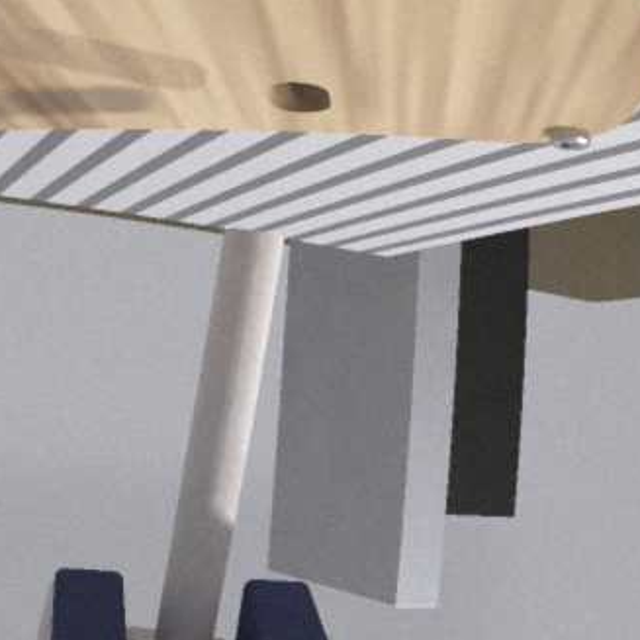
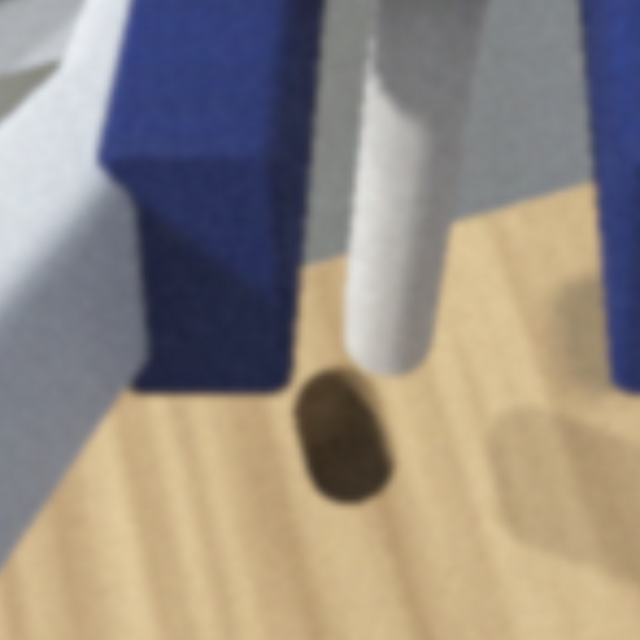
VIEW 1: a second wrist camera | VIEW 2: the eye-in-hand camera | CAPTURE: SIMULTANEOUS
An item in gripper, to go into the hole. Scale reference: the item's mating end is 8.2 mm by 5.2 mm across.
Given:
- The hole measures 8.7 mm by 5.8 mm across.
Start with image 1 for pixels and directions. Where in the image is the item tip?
[253, 234]
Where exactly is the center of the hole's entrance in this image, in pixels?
[299, 98]
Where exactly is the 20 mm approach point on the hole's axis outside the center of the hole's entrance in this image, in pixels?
[287, 307]
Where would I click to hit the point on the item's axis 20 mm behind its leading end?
[217, 445]
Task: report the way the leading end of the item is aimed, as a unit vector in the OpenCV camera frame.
[0.17, -0.98, -0.12]
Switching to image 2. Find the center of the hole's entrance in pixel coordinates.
[344, 434]
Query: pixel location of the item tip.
[390, 311]
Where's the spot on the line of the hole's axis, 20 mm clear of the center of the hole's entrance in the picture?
[330, 306]
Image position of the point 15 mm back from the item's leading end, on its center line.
[408, 170]
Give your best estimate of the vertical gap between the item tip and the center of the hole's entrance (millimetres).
13.1
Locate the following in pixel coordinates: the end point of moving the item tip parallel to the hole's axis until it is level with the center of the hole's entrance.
[394, 393]
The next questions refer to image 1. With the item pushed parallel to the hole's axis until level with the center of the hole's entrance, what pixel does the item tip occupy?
[261, 102]
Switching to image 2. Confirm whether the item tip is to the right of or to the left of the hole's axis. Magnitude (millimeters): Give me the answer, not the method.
3.4 mm right
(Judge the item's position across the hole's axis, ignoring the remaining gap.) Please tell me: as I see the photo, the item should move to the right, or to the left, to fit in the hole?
To the left
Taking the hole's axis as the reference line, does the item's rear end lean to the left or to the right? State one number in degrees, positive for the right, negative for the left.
6
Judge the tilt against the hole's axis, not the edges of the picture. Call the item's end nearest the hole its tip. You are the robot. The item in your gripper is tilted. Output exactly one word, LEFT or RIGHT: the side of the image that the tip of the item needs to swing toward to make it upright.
RIGHT
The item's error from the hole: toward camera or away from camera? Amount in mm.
Away from camera, 2.2 mm.
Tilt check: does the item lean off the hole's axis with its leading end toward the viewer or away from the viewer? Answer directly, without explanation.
toward
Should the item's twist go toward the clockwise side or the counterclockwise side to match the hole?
counterclockwise
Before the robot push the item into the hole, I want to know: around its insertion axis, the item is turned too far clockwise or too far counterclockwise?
Too far clockwise
